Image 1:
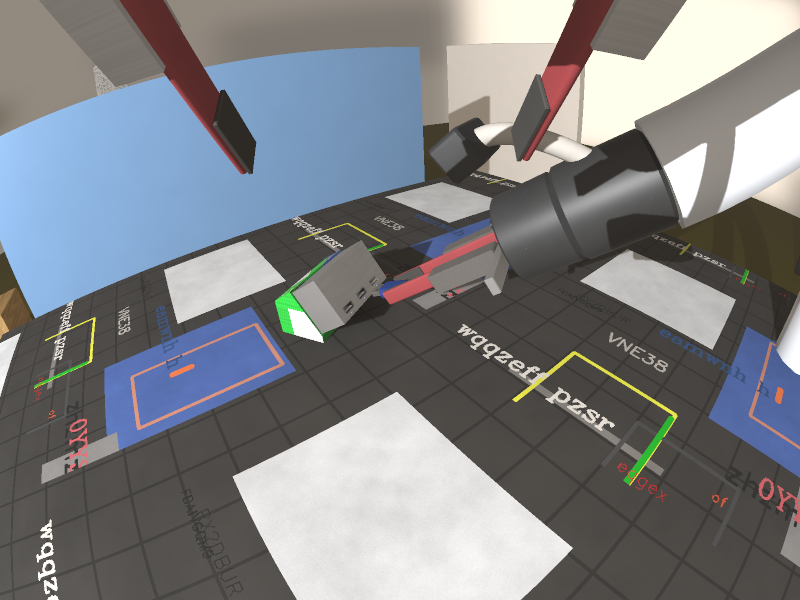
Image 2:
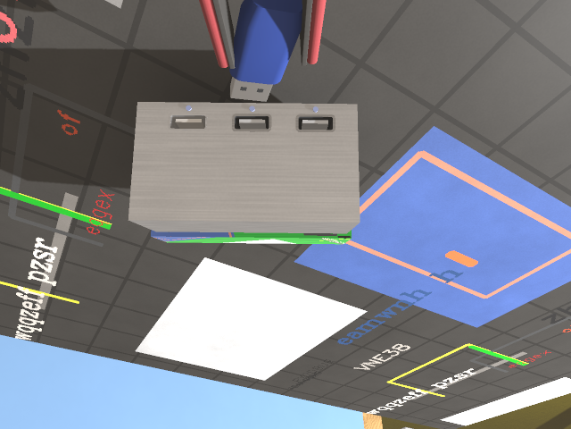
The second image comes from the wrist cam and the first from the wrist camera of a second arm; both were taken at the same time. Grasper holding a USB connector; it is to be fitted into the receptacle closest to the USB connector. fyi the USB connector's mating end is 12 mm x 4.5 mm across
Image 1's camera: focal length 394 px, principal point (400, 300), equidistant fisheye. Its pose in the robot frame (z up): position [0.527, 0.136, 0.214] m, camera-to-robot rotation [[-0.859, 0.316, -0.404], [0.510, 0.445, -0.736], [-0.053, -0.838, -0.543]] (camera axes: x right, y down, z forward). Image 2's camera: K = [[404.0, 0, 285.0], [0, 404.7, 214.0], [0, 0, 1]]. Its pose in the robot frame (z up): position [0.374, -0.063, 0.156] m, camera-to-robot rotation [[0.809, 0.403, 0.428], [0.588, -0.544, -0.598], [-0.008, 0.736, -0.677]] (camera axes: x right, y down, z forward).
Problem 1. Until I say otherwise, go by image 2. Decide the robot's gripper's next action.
Swing the USB connector's rear end 17 deg to the left and 7 deg toward the viewer, pivoting on its tip. Roll it 3 deg clockwise, as seen from its rear end. Move the USB connector 0.7 mm to the left and 3.0 mm toward the viewer. Then slide it straight in.
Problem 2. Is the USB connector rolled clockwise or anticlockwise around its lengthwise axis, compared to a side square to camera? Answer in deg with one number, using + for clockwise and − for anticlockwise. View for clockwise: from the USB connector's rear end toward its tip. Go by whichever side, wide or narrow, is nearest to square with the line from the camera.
-16
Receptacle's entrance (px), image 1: (361, 293)
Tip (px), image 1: (376, 290)
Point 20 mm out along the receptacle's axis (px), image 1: (377, 285)
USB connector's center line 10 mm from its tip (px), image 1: (383, 289)
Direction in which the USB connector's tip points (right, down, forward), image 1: [-0.69, 0.02, 0.72]
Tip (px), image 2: (248, 94)
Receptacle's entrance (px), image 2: (251, 122)
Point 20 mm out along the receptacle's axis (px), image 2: (246, 97)
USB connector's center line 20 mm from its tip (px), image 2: (261, 52)
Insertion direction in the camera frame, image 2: [0.00, 0.17, 0.98]
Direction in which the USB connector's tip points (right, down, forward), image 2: [-0.26, 0.33, 0.91]
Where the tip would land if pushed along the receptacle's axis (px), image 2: (252, 114)
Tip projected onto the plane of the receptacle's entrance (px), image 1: (363, 295)
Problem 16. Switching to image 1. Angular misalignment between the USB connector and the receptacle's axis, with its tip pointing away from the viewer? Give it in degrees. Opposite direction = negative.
12
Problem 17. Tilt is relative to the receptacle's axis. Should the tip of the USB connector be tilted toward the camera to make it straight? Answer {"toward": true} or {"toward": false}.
{"toward": true}
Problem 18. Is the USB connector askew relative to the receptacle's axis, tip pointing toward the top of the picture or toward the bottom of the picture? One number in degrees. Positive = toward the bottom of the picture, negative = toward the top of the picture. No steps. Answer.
-13
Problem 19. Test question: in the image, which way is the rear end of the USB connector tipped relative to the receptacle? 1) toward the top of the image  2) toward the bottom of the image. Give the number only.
2
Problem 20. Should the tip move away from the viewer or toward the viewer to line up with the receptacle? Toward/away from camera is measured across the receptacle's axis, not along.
Toward
